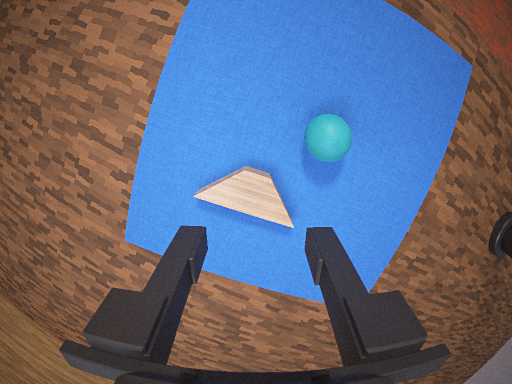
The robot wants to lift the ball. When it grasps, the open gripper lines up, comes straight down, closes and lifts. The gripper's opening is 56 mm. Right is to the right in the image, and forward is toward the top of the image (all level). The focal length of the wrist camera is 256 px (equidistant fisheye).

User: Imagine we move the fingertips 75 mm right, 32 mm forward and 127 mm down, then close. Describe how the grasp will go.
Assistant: It's held firmly, and lifts cleanly.
